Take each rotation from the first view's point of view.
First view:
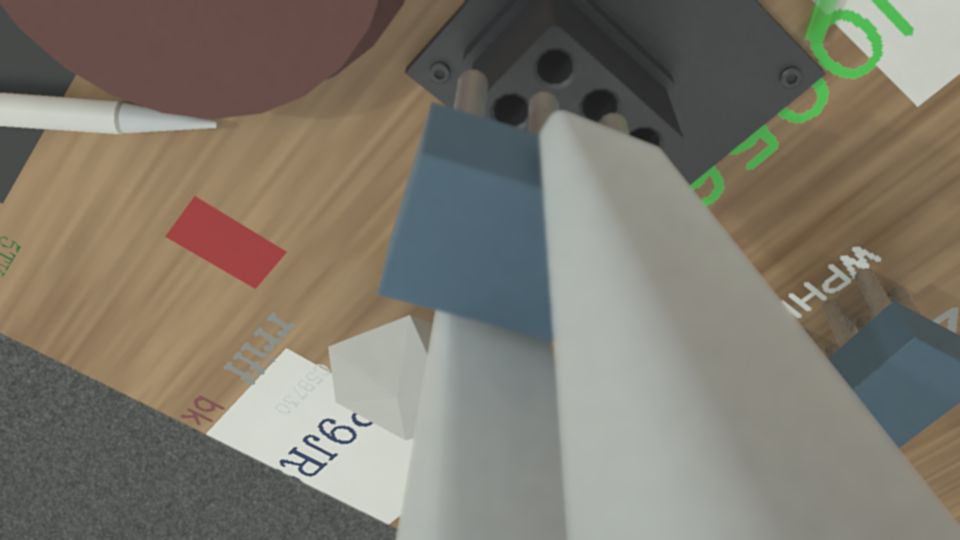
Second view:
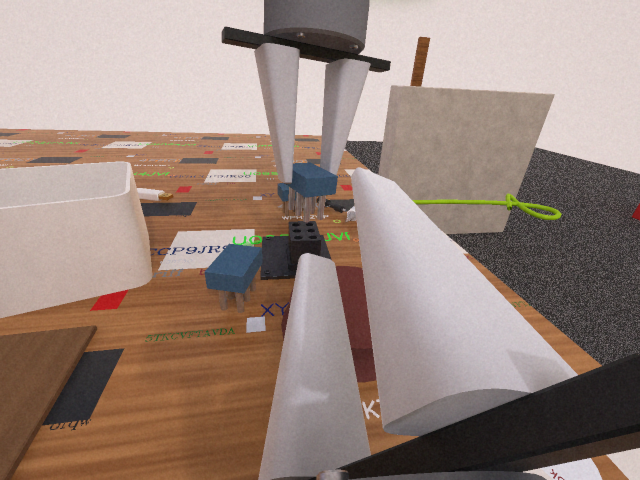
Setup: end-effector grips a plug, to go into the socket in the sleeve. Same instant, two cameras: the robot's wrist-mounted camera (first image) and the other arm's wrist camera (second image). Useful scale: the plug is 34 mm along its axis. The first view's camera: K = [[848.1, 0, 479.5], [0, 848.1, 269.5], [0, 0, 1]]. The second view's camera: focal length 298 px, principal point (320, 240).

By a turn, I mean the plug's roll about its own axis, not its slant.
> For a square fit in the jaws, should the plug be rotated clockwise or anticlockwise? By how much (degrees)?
Clockwise, 9°
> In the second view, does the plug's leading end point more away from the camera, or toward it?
Away
